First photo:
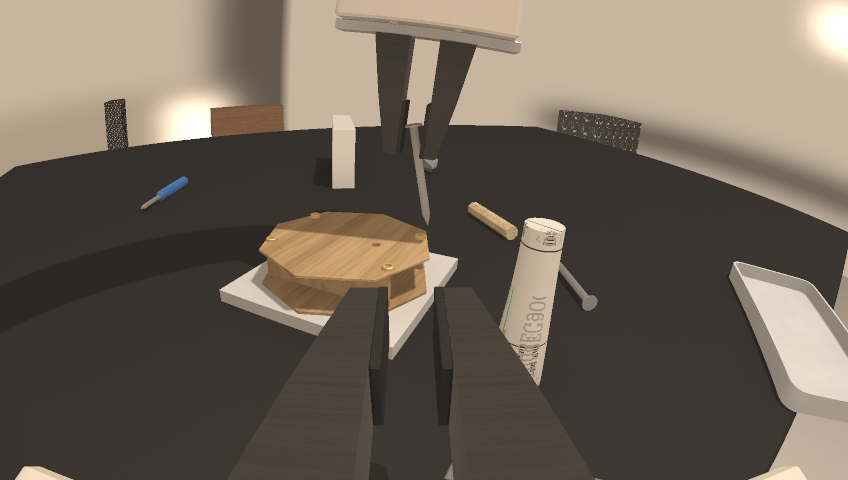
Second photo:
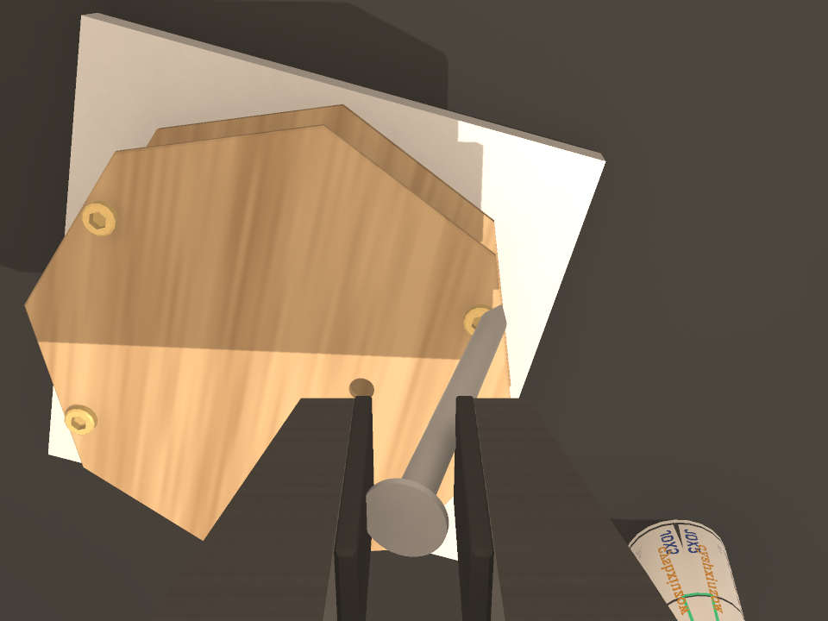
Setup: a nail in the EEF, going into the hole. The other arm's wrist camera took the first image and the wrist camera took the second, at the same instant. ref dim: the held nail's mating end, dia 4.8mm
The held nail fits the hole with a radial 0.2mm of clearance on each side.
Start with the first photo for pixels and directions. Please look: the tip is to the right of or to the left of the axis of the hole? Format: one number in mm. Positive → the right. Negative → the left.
30.1

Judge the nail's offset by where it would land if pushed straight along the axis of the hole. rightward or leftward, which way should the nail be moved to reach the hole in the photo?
leftward

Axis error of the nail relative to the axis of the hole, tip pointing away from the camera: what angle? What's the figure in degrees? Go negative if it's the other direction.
-0.5

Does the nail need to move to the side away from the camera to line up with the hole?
No

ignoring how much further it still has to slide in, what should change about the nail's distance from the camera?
make it closer

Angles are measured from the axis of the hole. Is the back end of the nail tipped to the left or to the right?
left

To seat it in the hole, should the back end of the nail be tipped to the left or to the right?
right

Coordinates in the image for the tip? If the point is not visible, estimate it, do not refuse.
(427, 224)

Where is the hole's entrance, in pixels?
(376, 244)

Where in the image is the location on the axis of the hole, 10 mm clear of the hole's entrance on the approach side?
(376, 228)

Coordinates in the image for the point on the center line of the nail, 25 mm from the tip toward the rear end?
(422, 185)

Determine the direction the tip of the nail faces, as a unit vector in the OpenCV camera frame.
[0.15, 0.92, 0.37]

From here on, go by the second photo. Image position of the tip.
(500, 306)

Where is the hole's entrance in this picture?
(361, 389)

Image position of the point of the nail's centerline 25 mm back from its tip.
(471, 370)

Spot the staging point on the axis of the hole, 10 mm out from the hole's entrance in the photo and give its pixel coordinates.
(354, 414)

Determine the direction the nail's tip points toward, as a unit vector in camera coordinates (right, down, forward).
[0.28, -0.41, 0.87]

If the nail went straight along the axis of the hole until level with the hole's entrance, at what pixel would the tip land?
(500, 292)

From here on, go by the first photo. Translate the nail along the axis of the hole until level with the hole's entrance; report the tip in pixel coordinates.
(426, 235)

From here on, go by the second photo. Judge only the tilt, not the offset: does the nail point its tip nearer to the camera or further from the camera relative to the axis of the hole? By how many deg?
2.3° nearer

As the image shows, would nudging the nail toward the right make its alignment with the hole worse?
Yes

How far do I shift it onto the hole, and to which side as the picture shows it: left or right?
24.8 mm to the left
